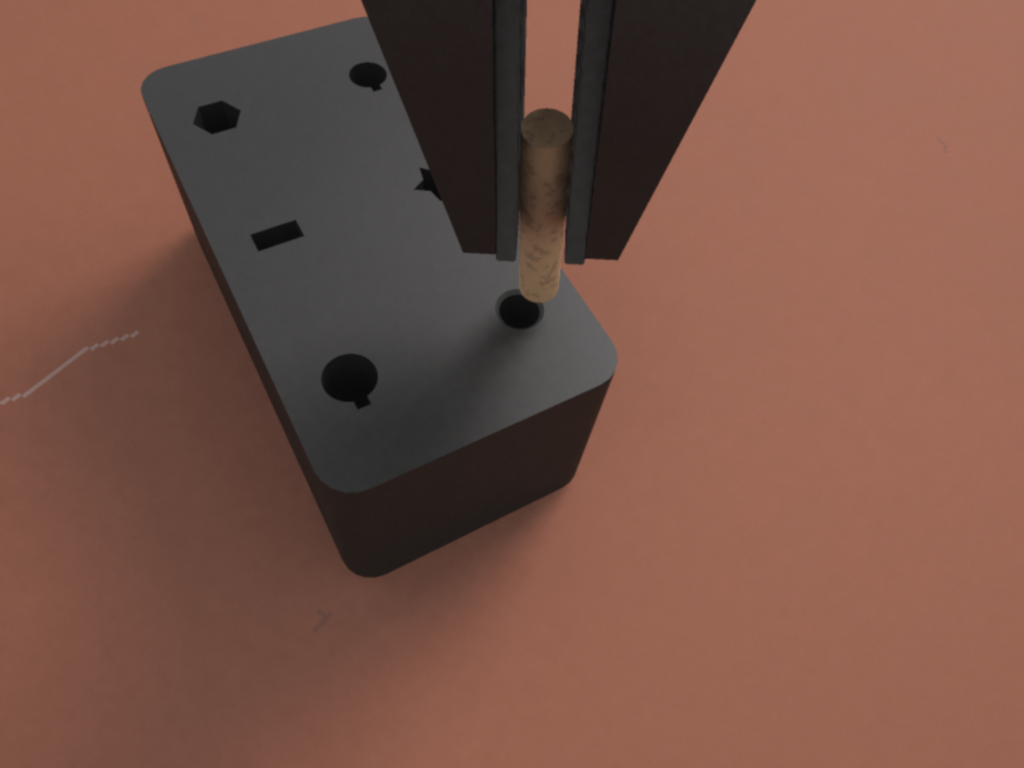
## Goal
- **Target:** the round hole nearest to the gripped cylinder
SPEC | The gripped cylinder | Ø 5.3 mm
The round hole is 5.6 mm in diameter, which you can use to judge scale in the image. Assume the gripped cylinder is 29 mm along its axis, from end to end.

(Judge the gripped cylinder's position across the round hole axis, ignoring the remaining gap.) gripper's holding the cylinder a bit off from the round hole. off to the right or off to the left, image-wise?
to the right
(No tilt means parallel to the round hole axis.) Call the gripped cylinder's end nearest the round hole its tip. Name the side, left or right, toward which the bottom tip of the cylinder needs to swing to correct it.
left
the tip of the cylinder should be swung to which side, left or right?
left
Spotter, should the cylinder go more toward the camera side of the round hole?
Yes
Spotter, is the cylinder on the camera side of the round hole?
No
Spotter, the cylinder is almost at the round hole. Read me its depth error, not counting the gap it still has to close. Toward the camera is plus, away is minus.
-1.8 mm
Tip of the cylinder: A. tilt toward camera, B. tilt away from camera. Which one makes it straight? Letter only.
A
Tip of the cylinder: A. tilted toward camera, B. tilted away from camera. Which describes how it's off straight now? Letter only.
B
